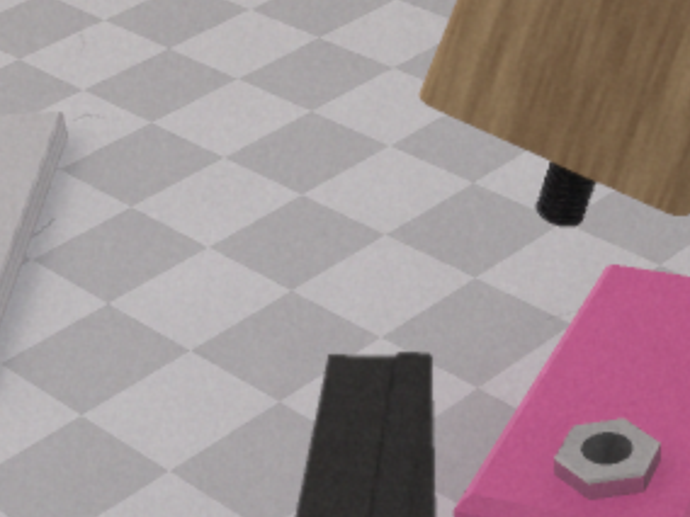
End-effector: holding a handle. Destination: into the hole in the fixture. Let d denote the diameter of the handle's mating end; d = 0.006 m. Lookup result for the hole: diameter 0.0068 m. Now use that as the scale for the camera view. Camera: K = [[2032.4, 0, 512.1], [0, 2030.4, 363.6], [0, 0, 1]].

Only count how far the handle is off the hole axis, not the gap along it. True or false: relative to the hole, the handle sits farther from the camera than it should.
False

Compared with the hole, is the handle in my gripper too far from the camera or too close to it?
It's too close to the camera.

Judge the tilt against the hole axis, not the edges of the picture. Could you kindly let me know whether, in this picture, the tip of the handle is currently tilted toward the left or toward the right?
The tip is tilted toward the left.

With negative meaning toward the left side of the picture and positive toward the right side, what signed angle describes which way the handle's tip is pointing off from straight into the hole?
-19°

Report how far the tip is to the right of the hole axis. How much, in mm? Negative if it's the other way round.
-4.3

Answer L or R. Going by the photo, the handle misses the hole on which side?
L

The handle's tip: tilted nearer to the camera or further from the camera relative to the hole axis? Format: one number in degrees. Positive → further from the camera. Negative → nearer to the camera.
1
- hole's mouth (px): [607, 448]
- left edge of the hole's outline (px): [581, 449]
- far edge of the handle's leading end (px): [558, 200]
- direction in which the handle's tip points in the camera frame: [-0.26, 0.77, 0.58]
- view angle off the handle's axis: 59°
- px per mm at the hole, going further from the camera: 4.8
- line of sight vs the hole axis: 51°

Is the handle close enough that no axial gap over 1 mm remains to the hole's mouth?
no
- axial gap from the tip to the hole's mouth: 37.2 mm
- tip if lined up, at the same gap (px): [595, 204]
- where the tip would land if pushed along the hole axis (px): [574, 458]
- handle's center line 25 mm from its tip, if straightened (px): [547, 22]
